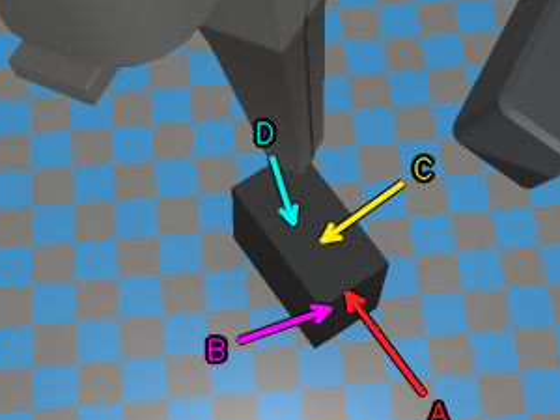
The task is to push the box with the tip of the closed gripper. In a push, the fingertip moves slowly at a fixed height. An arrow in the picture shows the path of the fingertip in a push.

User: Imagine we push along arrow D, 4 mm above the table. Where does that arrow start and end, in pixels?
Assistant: From (272, 158) to (293, 222)

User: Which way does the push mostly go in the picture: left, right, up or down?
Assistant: down

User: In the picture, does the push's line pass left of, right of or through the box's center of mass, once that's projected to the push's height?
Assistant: Through it

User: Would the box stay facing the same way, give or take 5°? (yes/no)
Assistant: yes
